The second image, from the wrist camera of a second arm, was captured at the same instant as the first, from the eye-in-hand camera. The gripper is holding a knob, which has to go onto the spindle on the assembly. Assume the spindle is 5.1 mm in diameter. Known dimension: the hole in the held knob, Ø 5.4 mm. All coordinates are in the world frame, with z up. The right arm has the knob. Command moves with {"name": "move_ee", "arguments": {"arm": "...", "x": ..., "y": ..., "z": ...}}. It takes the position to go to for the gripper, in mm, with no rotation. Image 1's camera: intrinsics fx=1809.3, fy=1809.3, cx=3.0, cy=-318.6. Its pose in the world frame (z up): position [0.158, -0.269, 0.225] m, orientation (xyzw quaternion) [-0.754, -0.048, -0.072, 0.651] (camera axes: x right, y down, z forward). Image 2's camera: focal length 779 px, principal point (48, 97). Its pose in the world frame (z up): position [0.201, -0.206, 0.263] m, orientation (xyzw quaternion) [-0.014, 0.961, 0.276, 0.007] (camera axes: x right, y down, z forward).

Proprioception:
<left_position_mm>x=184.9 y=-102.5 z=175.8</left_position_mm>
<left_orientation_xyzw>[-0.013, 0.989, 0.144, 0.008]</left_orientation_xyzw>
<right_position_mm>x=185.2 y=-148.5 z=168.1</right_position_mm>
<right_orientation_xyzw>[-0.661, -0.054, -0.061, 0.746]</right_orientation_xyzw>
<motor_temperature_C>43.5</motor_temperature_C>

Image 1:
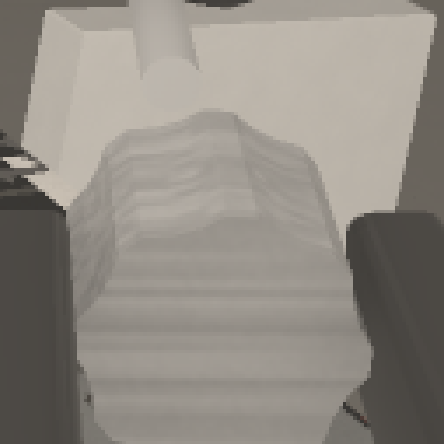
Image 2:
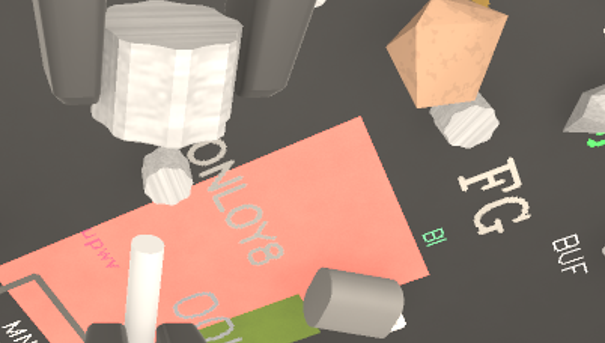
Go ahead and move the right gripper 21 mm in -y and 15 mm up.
{"name": "move_ee", "arguments": {"arm": "right", "x": 185.2, "y": -169.5, "z": 183.1}}
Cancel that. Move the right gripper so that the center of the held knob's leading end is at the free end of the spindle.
{"name": "move_ee", "arguments": {"arm": "right", "x": 185.2, "y": -126.4, "z": 170.7}}
